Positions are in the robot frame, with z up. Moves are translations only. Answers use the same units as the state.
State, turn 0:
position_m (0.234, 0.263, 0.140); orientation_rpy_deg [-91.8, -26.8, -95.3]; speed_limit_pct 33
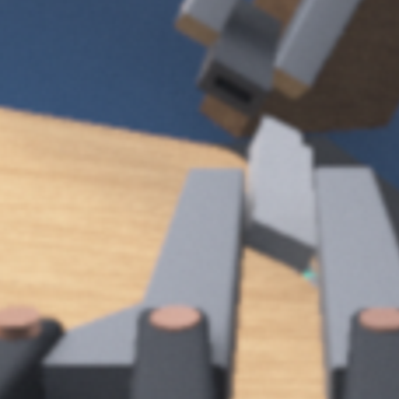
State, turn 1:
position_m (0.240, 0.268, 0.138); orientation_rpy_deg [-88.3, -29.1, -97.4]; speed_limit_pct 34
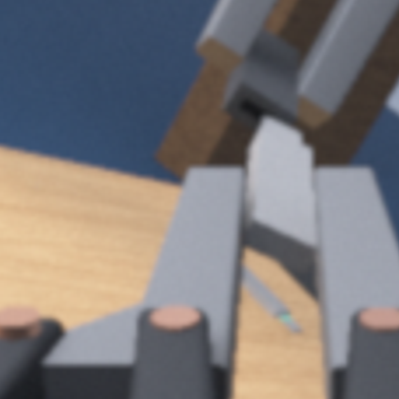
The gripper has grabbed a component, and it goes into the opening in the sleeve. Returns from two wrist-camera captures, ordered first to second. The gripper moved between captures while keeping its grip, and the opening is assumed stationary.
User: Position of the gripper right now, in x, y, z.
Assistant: (0.240, 0.268, 0.138)

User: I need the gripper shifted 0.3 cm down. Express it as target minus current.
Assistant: (0.000, 0.000, -0.003)

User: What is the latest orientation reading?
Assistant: [-88.3, -29.1, -97.4]
